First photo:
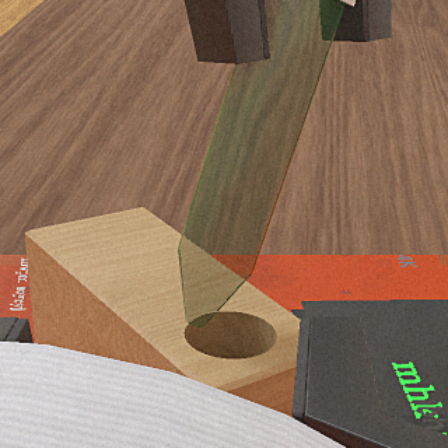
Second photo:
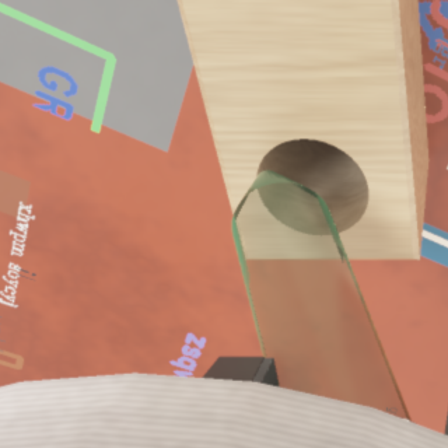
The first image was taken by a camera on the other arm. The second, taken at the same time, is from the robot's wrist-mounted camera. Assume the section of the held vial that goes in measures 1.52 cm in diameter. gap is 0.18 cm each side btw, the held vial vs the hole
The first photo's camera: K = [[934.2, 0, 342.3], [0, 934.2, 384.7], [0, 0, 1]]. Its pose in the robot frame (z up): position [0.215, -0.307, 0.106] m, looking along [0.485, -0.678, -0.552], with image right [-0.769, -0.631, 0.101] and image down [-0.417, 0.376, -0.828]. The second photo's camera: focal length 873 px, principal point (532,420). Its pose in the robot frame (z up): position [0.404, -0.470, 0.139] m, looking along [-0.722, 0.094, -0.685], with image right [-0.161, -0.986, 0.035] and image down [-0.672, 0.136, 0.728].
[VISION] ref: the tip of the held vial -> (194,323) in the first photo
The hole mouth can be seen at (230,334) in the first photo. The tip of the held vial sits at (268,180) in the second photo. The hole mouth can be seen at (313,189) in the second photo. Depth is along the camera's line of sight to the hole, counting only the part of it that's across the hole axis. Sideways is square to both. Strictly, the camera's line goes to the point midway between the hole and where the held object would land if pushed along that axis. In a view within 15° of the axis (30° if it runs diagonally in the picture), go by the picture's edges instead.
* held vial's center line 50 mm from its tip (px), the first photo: (275,76)
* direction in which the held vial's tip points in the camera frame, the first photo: [-0.35, 0.87, 0.34]
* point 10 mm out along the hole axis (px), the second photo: (304,223)
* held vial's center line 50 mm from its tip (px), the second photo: (332,381)
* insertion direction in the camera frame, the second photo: [-0.03, -0.73, 0.69]
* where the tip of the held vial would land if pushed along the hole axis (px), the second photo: (270,171)
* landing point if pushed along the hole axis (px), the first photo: (194,335)
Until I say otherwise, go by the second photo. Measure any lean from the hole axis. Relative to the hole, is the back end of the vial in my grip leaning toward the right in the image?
Yes
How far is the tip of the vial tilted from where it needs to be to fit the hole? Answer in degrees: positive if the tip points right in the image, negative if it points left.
-18°
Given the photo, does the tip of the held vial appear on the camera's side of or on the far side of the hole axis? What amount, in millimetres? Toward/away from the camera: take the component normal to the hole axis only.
camera's side, 0.5 mm
